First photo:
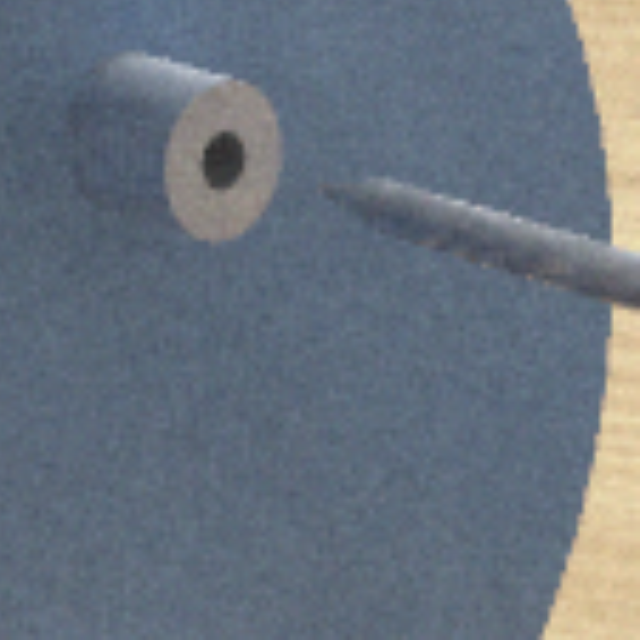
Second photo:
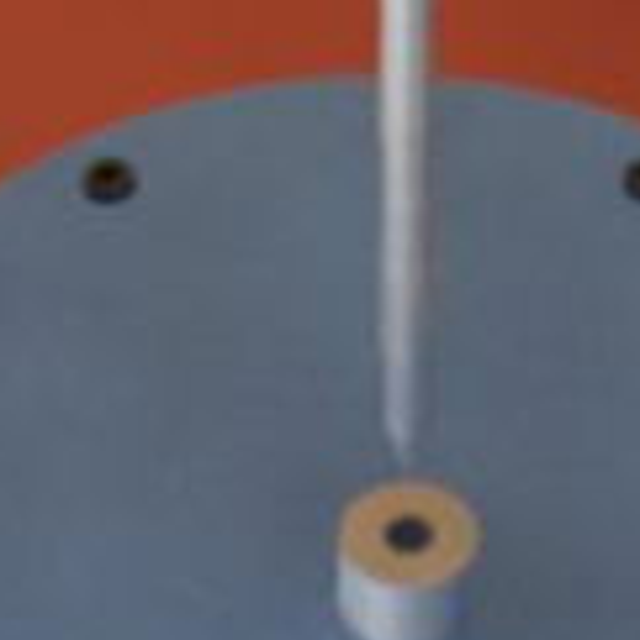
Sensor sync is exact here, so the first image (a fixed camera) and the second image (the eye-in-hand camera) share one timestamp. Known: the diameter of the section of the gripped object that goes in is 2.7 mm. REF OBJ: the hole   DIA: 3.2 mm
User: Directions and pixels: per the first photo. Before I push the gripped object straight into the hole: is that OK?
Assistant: Yes. It's lined up and straight, so slide it straight in.
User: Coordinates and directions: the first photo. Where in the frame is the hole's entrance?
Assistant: (223, 161)
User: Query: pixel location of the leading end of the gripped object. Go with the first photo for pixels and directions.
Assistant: (320, 187)
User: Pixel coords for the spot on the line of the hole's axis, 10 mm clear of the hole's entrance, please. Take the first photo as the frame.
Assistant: (374, 207)
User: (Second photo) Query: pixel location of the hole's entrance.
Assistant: (408, 534)
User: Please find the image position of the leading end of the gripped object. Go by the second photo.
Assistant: (408, 467)
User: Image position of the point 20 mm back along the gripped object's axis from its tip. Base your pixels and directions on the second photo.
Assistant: (408, 226)
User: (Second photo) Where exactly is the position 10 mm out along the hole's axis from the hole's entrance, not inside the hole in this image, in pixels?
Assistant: (408, 427)
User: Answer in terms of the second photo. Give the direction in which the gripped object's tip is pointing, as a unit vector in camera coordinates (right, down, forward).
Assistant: [0.00, 0.62, 0.79]
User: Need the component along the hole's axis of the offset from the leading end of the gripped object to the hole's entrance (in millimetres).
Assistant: 6.5
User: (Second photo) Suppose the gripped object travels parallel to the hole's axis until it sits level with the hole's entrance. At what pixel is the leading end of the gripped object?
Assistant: (408, 536)
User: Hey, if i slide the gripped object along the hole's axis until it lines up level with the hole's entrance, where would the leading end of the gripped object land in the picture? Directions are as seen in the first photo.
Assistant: (223, 158)
